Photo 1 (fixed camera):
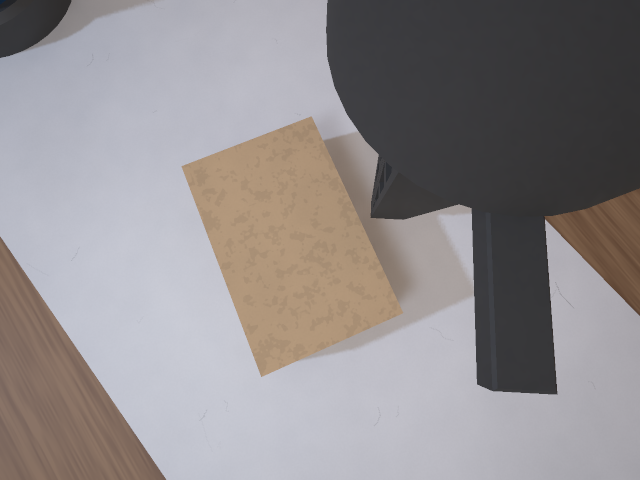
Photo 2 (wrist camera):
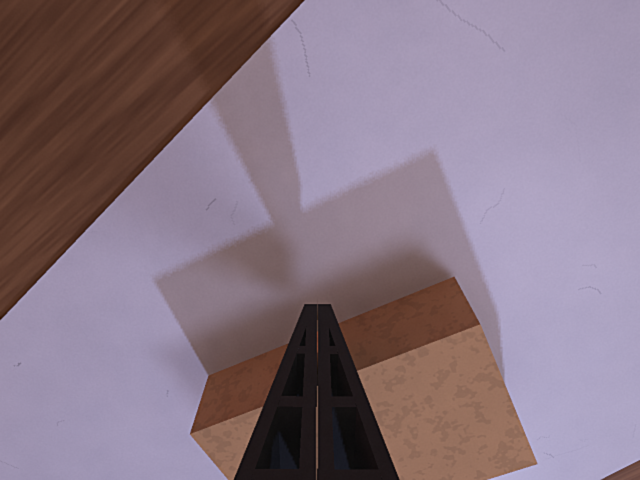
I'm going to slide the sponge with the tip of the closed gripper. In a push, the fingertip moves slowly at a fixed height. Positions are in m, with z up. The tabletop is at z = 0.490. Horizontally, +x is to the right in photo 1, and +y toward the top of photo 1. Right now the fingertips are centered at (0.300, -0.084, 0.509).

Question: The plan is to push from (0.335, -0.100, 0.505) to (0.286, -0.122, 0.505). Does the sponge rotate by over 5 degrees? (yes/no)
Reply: yes
